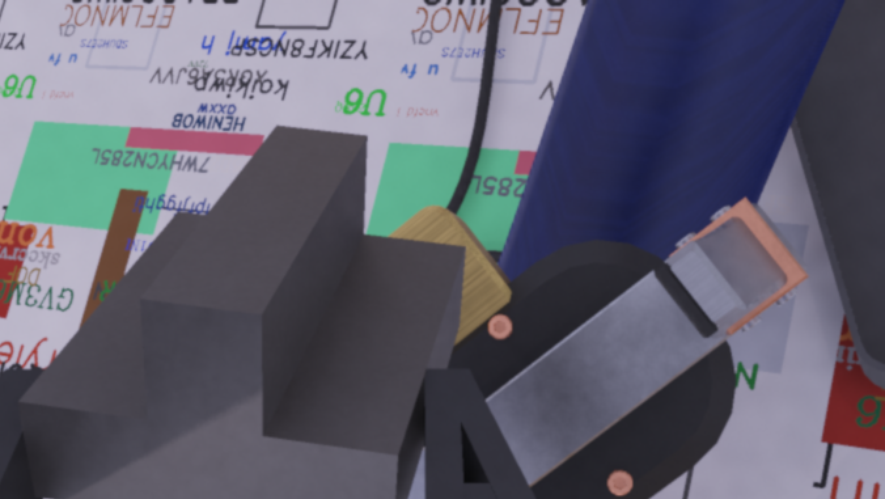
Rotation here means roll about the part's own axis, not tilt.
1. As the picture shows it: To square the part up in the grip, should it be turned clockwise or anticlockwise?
Anticlockwise
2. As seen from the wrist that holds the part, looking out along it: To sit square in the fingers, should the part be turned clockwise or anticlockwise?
Anticlockwise
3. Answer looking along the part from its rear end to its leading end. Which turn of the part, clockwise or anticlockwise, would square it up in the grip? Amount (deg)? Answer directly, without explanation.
3.3 degrees anticlockwise
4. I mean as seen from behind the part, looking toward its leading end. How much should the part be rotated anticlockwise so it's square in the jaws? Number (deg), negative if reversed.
3.3
